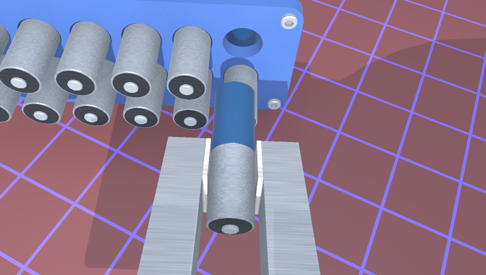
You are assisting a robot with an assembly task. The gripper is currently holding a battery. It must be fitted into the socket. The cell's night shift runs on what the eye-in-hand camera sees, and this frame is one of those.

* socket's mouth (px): [242, 43]
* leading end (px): [235, 93]
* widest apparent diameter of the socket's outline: 40 px
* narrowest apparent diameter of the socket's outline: 30 px
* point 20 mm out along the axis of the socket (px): [241, 82]
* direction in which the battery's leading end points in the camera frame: [0.02, -0.84, 0.54]
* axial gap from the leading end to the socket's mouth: 24 mm
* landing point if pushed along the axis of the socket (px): [236, 46]
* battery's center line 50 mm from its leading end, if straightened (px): [230, 227]
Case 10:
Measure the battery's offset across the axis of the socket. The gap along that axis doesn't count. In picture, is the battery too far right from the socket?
No
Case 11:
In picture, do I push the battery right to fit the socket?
Yes
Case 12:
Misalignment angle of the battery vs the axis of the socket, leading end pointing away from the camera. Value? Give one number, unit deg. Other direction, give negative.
0
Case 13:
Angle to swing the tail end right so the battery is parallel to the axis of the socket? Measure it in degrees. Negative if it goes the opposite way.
0
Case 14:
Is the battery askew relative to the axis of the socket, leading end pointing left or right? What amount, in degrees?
0 degrees
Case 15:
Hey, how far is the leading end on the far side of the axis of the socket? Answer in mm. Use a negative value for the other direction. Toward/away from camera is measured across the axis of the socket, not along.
2
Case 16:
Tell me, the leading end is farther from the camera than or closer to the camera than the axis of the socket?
farther
